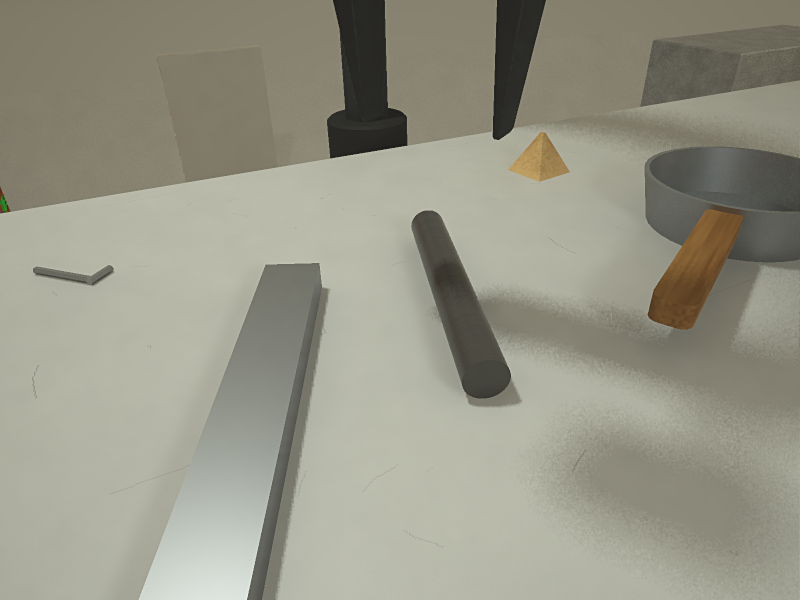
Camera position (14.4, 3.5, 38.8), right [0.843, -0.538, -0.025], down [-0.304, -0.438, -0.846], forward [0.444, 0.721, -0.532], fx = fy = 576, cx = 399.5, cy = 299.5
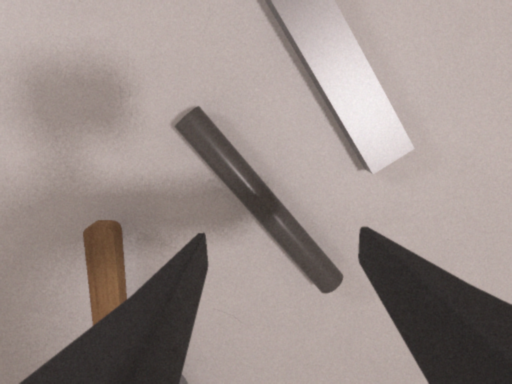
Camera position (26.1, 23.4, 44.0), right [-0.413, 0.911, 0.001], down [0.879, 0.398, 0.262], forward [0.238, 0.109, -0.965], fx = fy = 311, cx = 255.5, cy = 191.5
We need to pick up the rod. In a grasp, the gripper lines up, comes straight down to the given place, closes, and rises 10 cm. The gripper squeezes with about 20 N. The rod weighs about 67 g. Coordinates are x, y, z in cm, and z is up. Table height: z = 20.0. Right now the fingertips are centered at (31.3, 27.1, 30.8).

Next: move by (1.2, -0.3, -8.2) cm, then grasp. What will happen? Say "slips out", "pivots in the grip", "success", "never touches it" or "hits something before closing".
never touches it

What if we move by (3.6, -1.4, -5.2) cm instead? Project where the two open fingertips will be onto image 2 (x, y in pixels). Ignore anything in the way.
(179, 252) and (287, 248)

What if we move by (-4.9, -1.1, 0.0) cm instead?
(227, 143) and (393, 136)

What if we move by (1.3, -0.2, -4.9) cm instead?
(207, 231) and (320, 227)

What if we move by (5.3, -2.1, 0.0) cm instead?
(127, 322) and (268, 317)
